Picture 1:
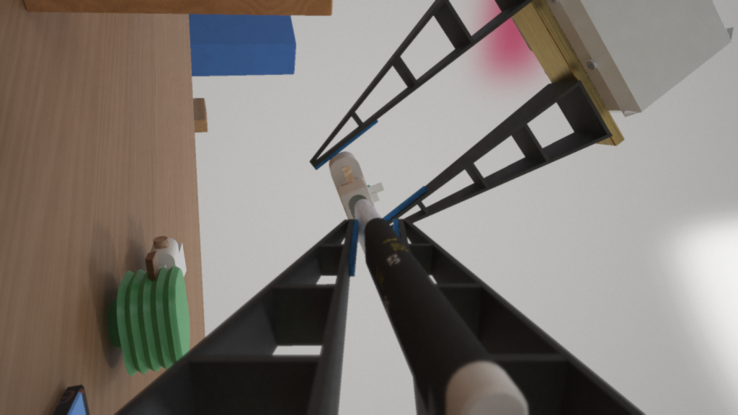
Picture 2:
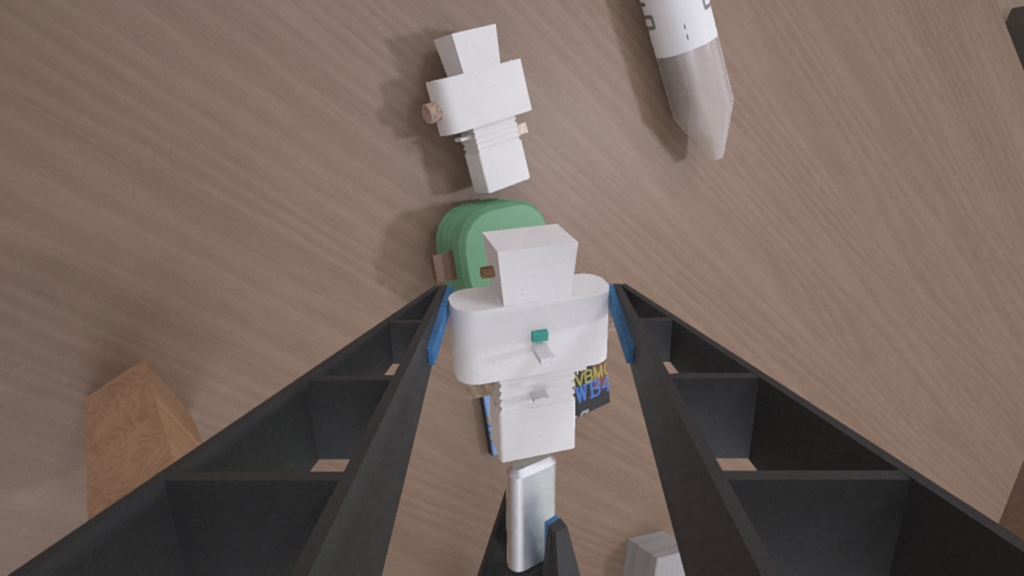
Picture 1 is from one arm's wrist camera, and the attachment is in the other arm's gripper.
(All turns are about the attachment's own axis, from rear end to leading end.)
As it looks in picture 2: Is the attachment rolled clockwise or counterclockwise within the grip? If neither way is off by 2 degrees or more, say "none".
counterclockwise
